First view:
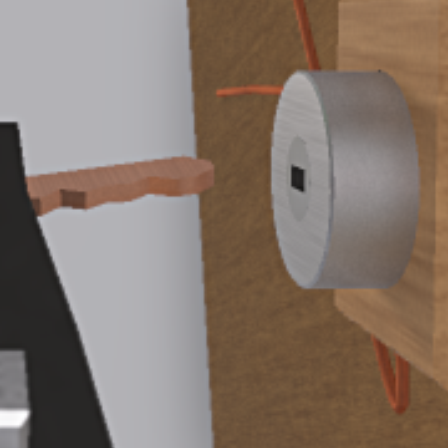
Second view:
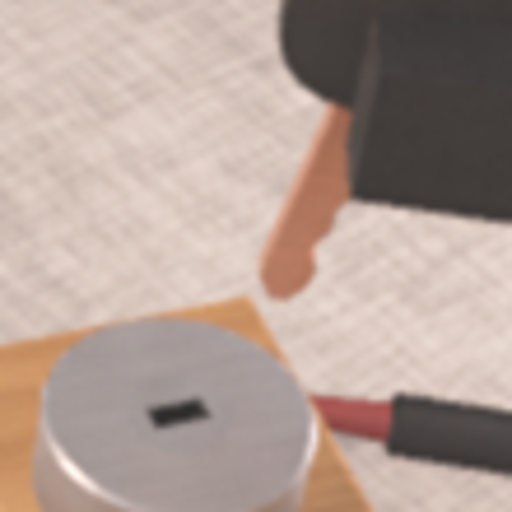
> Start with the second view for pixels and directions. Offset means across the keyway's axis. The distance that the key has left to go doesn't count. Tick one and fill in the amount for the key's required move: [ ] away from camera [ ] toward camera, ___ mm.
Toward camera, 7.4 mm
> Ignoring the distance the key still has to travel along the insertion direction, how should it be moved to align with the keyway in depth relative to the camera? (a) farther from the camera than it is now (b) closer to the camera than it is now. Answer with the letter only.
b
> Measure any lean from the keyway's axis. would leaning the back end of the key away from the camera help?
yes
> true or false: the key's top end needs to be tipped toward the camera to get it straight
false
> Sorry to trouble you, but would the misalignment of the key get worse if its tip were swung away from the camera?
Yes
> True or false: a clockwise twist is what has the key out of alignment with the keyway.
True
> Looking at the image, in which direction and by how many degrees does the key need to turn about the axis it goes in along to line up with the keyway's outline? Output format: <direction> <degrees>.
counterclockwise 22
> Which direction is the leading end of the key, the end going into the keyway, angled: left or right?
left
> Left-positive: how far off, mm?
-8.2 mm
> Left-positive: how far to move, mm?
8.2 mm
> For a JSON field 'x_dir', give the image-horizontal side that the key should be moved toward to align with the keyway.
left
